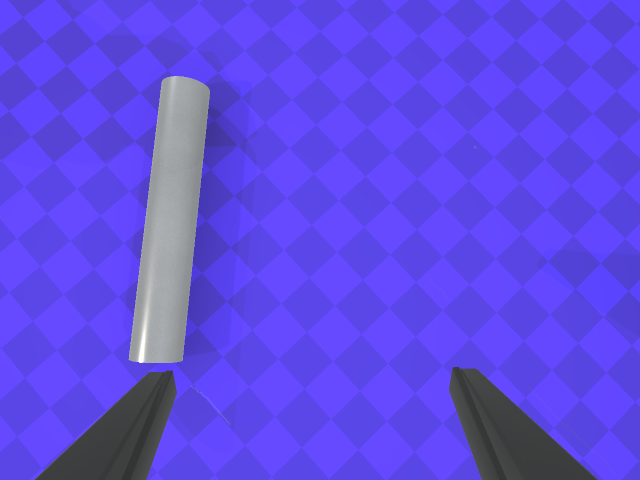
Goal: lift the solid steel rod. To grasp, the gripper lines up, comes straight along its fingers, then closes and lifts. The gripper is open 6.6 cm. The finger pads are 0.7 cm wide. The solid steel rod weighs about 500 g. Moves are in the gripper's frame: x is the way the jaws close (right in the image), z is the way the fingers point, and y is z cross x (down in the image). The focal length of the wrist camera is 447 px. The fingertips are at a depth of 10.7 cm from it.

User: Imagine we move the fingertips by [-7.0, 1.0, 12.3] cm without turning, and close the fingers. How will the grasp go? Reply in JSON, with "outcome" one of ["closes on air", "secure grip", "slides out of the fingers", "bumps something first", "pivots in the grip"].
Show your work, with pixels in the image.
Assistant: Open fingertips: [103, 216] and [237, 215]
Their height above the table: 1.5 cm
Way in: clear.
The fingers overlap it by 1.4 cm from their tips.
Width at the pads: 2.3 cm
Once gripped, the pads press on it about 5° from head-on.
Weight: about 500 g
Center of mass: [171, 217]
The pads can hold that.
Answer: {"outcome": "secure grip"}

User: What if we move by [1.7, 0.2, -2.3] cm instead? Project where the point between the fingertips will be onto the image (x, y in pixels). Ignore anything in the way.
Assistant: [402, 473]

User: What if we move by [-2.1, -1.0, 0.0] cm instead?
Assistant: [223, 348]

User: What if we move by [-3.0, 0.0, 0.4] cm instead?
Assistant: [192, 369]

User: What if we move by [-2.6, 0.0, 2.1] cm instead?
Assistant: [221, 327]
